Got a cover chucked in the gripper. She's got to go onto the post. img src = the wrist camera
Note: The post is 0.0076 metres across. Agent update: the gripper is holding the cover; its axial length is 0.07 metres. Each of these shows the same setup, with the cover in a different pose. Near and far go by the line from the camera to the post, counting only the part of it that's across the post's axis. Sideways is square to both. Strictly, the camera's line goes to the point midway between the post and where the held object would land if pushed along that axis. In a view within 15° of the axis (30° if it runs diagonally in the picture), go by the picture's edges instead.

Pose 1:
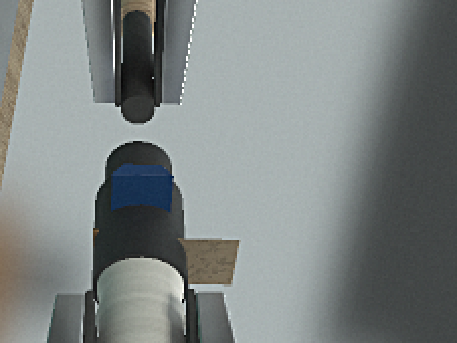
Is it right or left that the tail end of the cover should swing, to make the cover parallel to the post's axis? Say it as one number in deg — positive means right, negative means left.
0

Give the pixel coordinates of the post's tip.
(137, 110)

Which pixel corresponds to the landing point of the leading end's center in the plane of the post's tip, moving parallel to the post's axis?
(137, 110)

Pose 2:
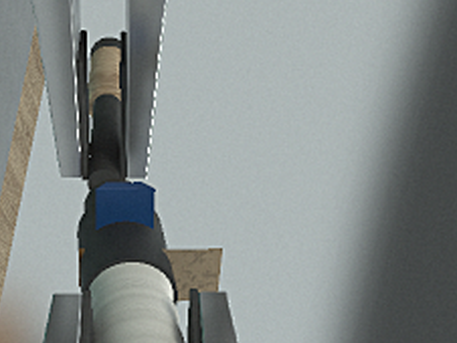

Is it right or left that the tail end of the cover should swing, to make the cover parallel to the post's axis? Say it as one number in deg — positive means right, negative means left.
-5

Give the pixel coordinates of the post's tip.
(103, 184)

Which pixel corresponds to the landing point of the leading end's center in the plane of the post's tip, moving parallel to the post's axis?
(116, 179)

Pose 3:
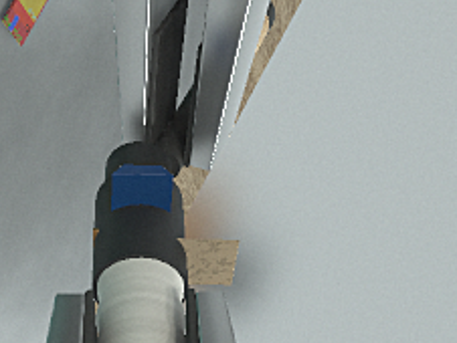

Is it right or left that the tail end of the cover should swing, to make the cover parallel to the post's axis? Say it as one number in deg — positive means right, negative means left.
-20

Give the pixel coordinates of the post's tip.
(163, 164)

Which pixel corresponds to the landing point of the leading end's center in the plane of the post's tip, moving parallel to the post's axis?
(143, 161)

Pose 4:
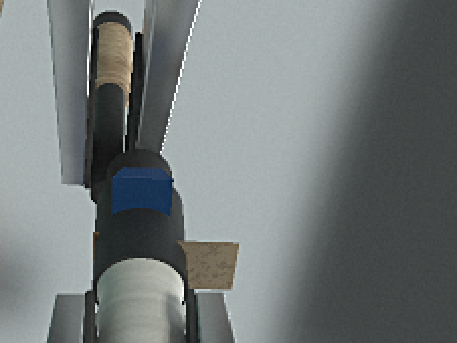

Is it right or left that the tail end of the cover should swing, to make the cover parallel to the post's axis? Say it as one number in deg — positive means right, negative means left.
0

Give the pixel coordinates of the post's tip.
(107, 194)

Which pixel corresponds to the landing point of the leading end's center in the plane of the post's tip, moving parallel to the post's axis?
(139, 175)

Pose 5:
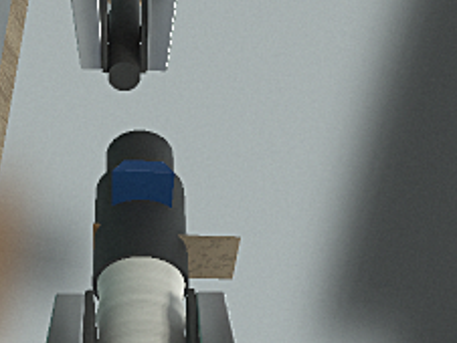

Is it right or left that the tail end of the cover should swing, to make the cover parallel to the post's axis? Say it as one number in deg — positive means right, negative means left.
0

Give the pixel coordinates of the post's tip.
(124, 76)

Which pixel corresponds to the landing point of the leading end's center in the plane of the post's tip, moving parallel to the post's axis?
(138, 77)

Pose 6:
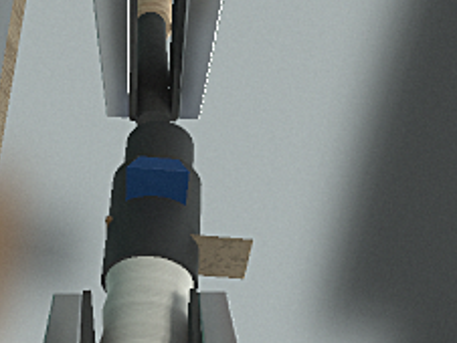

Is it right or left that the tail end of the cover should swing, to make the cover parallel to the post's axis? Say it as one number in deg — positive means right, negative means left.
5

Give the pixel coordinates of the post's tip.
(153, 125)

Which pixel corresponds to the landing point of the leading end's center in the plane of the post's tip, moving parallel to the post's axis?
(159, 121)

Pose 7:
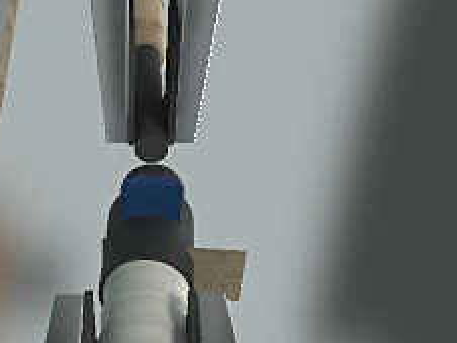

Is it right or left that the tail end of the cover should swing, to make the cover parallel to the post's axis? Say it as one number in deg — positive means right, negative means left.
4

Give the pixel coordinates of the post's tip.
(151, 150)

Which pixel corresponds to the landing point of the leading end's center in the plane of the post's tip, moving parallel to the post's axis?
(150, 157)
